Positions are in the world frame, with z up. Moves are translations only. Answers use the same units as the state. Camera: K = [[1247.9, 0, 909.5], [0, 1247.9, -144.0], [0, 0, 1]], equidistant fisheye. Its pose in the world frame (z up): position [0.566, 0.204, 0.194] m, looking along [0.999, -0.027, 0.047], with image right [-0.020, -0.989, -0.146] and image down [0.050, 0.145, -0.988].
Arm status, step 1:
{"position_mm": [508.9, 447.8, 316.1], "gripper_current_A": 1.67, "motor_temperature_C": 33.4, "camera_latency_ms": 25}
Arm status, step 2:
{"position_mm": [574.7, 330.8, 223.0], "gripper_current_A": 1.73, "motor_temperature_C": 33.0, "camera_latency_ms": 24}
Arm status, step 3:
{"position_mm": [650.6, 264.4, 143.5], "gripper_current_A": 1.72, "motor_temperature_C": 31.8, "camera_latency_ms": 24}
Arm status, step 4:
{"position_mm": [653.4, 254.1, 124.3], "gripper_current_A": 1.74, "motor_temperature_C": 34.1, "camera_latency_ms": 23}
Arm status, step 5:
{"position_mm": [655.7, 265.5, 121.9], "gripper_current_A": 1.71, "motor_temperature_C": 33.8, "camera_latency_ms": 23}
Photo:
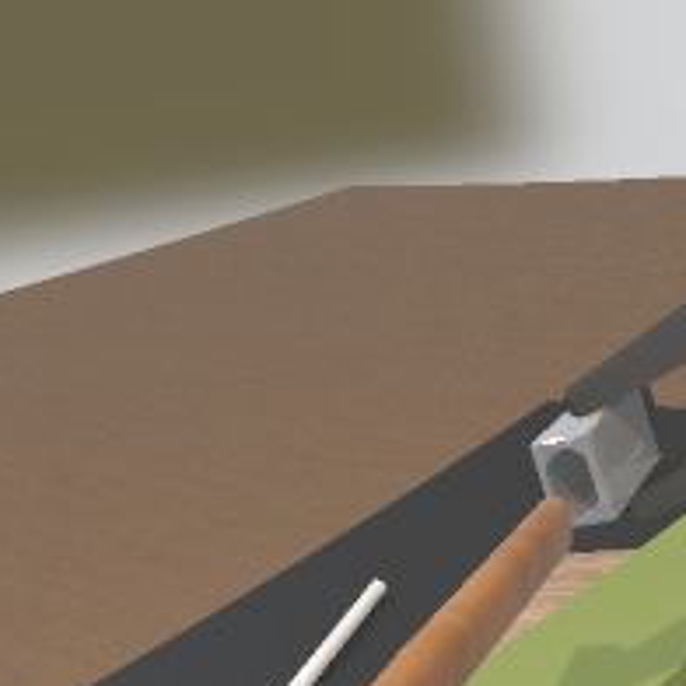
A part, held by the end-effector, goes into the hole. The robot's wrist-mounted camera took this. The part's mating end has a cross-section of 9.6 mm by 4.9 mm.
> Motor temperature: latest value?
33.8 C

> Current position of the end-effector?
[655.7, 265.5, 121.9]

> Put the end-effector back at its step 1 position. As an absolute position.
[508.9, 447.8, 316.1]

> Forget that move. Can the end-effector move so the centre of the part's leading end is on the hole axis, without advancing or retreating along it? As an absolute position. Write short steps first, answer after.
Now at [655.7, 265.5, 121.9]
Move by [0.4, 0.5, 2.7]
x: 655.7 + 0.4 = 656.1
y: 265.5 + 0.5 = 266.0
z: 121.9 + 2.7 = 124.6
Answer: [656.1, 266.0, 124.6]
